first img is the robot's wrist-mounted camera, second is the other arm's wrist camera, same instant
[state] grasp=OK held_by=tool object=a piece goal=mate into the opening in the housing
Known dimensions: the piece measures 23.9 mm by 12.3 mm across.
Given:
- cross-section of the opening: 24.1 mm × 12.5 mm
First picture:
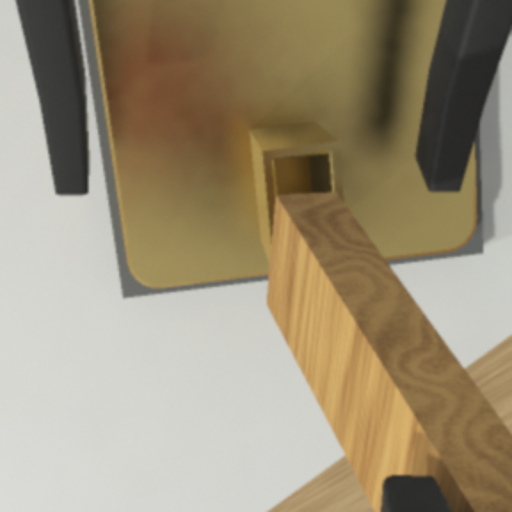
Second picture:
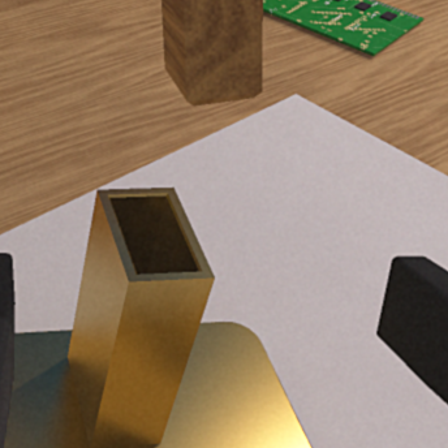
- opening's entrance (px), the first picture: (306, 211)
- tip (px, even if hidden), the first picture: (298, 247)
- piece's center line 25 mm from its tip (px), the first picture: (335, 306)
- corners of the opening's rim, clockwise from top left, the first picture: (273, 160), (329, 153), (338, 260), (283, 267)
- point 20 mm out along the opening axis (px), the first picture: (315, 225)
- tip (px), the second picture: (210, 85)
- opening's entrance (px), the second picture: (152, 231)
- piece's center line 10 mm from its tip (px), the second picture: (208, 29)
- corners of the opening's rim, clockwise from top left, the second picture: (109, 195), (166, 194), (199, 270), (137, 273)
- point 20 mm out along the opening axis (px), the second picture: (172, 149)
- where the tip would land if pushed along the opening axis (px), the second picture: (173, 225)
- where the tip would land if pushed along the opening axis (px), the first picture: (286, 221)
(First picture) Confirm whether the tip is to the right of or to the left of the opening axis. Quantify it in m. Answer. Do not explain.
0.0046 m left
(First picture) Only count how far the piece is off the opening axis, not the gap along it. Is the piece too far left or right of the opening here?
left
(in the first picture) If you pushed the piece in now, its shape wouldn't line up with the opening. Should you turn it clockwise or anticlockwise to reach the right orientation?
Turn it anticlockwise.
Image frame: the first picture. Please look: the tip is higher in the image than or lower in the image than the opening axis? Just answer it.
lower
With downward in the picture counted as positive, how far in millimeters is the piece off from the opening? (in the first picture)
+2.2 mm
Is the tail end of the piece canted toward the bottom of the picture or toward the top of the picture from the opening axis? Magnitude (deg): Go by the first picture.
16.0° down
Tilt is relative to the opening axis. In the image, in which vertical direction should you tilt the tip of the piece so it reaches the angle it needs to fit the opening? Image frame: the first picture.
Down
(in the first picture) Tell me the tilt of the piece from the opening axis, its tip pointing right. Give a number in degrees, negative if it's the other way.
-11.4
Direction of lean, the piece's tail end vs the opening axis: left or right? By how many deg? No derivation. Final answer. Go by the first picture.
11.4° right
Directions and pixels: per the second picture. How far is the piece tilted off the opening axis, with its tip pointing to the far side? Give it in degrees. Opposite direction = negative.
-12.3
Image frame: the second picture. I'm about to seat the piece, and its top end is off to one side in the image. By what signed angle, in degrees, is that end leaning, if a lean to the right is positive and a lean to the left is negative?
-15.7°
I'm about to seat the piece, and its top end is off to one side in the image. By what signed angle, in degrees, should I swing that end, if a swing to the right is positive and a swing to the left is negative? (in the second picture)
15.7°
